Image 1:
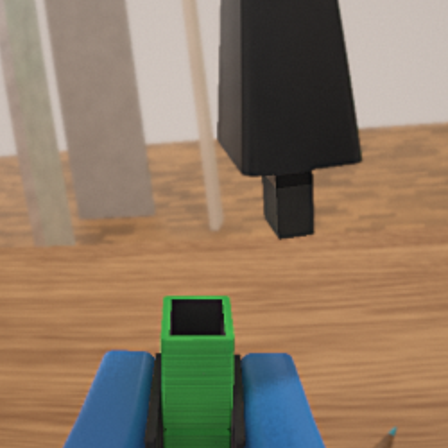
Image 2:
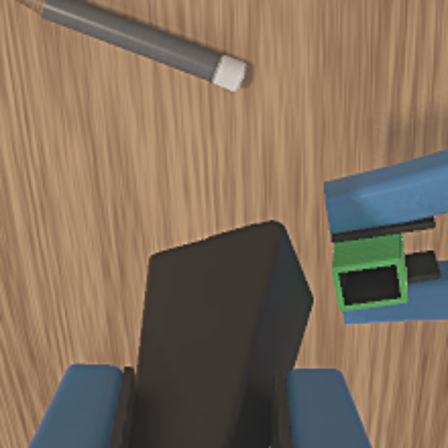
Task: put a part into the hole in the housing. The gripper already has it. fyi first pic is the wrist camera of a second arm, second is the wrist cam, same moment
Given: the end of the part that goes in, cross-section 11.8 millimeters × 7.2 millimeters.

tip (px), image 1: (288, 227)
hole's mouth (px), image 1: (197, 316)
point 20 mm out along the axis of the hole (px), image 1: (197, 202)
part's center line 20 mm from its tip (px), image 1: (284, 129)
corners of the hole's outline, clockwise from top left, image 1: (171, 299), (222, 299), (225, 335), (169, 335)
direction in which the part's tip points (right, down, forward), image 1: [0.08, 0.95, 0.31]
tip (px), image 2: (239, 242)
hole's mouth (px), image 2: (369, 285)
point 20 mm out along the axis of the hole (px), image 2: (369, 331)
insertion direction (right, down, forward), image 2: [0.18, -0.35, 0.92]
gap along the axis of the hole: 6.3 mm
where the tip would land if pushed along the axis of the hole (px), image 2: (243, 230)
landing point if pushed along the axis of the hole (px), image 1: (287, 256)

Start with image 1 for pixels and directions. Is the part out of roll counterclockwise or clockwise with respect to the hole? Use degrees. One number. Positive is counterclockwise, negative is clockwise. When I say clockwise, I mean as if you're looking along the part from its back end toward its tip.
8

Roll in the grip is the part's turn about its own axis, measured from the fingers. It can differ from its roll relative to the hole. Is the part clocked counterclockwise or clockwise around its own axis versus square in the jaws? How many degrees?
23° counterclockwise

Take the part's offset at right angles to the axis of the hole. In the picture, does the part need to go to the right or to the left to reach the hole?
It needs to go to the left.

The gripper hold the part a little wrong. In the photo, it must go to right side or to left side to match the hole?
Left side

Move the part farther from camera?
No

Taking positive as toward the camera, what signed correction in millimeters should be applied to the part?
+27.5 mm

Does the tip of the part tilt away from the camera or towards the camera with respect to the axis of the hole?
away

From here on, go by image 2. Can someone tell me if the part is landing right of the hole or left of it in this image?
It's landing left of it.
